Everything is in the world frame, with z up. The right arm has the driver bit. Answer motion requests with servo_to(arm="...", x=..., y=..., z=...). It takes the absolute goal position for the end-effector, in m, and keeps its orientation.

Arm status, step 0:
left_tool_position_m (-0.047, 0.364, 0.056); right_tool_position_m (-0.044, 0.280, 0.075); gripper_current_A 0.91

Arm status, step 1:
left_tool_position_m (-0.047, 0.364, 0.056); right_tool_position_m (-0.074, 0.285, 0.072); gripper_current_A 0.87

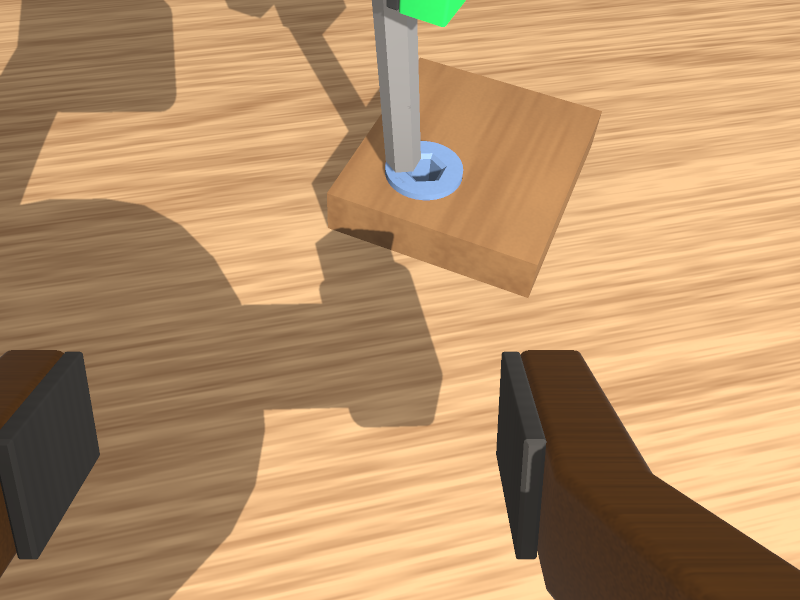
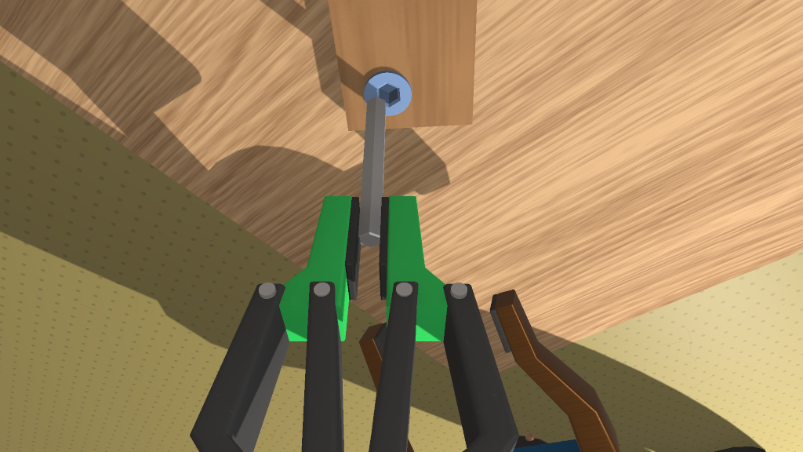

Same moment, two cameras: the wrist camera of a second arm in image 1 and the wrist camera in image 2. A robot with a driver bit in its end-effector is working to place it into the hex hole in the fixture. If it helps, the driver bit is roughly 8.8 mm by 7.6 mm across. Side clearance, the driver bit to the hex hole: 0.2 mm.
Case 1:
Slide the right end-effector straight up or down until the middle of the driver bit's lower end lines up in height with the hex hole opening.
servo_to(arm="right", x=-0.074, y=0.285, z=0.070)
